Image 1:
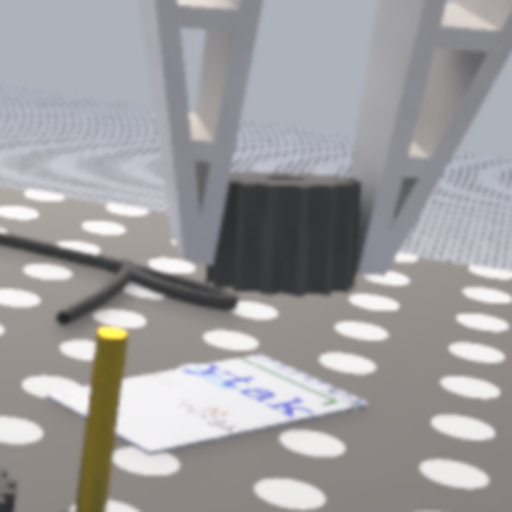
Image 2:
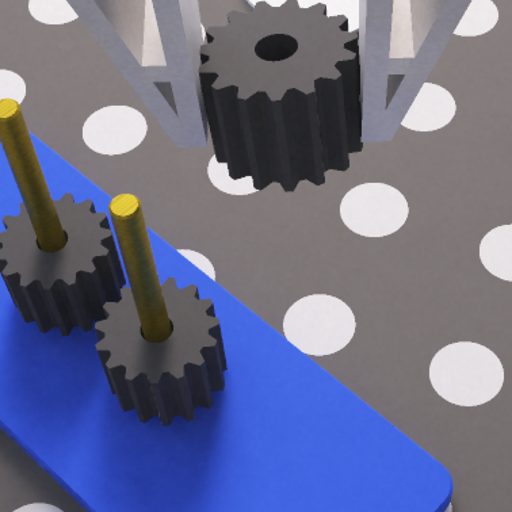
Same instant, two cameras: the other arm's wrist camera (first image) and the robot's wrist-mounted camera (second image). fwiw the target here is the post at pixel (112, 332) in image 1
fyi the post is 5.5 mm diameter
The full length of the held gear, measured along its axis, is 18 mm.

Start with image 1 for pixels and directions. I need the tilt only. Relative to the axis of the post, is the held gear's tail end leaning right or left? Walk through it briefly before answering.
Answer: Bottom at (279, 283)
10 mm back along its center line: (282, 225)
If it were straight, that would be at (288, 227)
The difference has a component of 5.8 px left
At about 6.1 px/mm, that's 5.8 / 6.1 = 1.0 mm
Its tail end leans asin(1.0 / 10) = 6° that way, so its bottom points right
So: Left
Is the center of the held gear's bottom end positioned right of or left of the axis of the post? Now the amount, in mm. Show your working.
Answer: Bottom at (279, 283), post at (112, 332)
Gap along the axis ≈ 8.9 mm
Pushed straight on, it lands at (271, 333)
Its miss has a component of 157.3 px right
Scale that way ≈ 6.0 px/mm
Offset = 157.3 / 6.0 = 26.2 mm
So: 26.2 mm right
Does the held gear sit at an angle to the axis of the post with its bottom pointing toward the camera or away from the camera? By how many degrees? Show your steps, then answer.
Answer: Bottom at (279, 283)
10 mm back along its center line: (282, 225)
If it were straight, that would be at (288, 227)
The difference has a component of 1.7 px away from the camera
At about 1.43 px/mm, that's 1.7 / 1.43 = 1.2 mm
Its tail end leans asin(1.2 / 10) = 7° that way, so its bottom points toward the camera
So: 7° toward
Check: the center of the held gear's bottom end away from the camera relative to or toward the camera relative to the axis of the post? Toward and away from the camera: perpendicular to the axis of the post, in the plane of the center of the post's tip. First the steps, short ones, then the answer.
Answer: Image 1: bottom at (279, 283), post at (112, 332)
Image 2: bottom at (289, 139), post at (124, 204)
Let g be the gap along the axis, d the offset away from image 1's camera, and s the offset to the right in image 1
s ≈ 26.2 mm
In image 1 it looks 11.7 mm out along the axis: 0.95 g + 0.32 d - 0.02 s = 11.7
In image 2 it looks 28.6 mm across the axis (right is positive): 0.47 d + 0.88 s = 28.6
Solving: g = 8.9 mm, d = 11.8 mm
So: Away
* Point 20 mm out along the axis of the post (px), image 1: (127, 217)
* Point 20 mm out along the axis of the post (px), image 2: (102, 123)
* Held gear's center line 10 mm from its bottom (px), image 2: (282, 89)
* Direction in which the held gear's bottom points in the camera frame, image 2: [0.10, 0.60, 0.79]
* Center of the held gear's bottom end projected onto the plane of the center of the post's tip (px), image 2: (291, 174)
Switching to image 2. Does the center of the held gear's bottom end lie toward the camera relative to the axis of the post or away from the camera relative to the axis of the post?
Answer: Away
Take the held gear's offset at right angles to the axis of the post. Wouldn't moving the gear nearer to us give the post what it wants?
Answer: Yes
